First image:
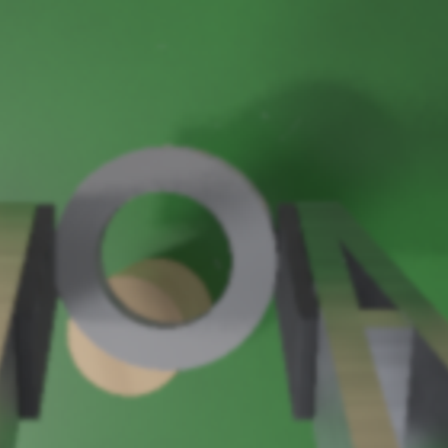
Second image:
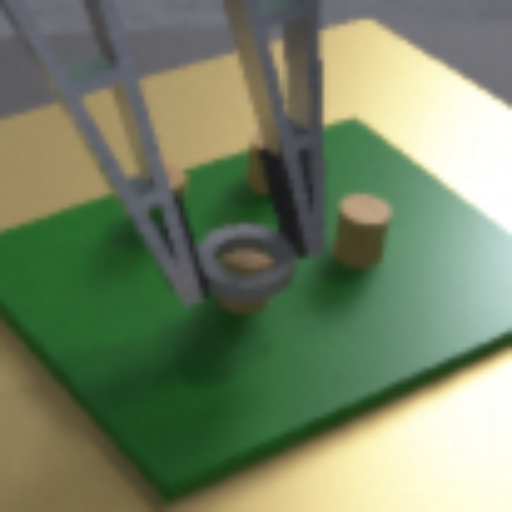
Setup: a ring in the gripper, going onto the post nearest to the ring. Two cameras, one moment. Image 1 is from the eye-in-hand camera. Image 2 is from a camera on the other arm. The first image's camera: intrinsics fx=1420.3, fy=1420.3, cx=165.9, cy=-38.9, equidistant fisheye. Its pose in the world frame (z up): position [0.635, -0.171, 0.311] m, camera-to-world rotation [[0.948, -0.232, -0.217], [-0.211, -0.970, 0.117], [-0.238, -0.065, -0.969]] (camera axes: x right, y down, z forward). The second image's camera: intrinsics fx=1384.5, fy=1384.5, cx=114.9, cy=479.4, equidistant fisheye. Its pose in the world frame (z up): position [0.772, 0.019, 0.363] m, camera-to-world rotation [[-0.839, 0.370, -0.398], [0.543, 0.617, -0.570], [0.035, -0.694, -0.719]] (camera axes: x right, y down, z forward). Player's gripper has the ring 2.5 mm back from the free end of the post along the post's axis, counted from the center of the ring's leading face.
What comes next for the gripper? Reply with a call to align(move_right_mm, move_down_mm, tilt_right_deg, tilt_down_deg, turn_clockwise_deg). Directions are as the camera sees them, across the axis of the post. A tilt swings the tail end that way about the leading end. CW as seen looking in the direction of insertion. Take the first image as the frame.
align(-5.6, 9.8, -5, 0, 0)
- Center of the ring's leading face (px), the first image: (169, 255)
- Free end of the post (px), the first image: (126, 336)
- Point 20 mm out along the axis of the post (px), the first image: (72, 373)
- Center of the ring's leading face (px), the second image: (245, 269)
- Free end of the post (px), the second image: (248, 251)
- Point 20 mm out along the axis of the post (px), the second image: (256, 184)
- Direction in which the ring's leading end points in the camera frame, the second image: [0.05, 0.66, 0.75]
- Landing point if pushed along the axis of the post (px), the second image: (244, 278)
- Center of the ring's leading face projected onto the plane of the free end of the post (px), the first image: (174, 252)
